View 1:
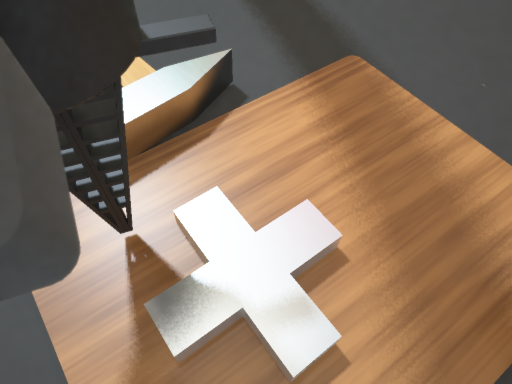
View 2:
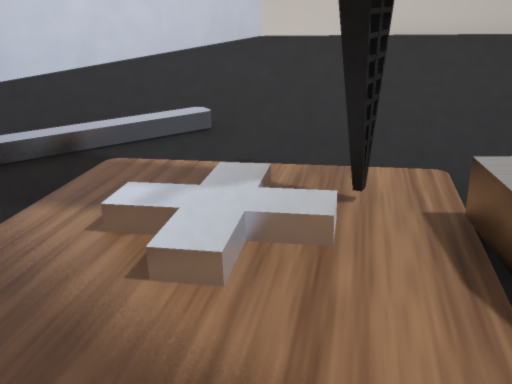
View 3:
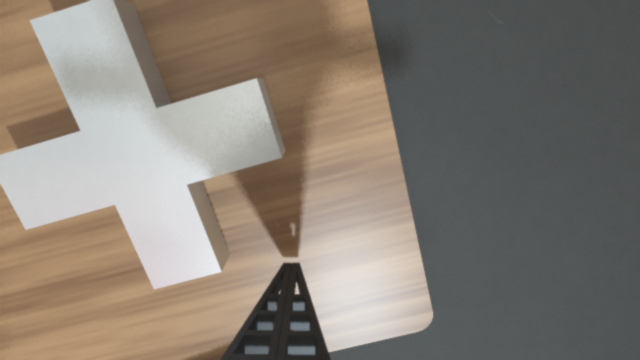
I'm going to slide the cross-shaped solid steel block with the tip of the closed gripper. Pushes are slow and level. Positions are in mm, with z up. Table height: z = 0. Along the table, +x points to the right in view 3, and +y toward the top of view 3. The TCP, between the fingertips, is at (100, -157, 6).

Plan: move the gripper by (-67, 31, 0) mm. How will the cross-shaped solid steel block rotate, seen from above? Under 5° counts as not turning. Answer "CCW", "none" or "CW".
CW

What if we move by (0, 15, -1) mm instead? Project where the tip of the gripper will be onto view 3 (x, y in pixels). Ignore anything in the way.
(291, 234)

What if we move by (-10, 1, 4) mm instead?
(267, 270)

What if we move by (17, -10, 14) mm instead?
(333, 309)
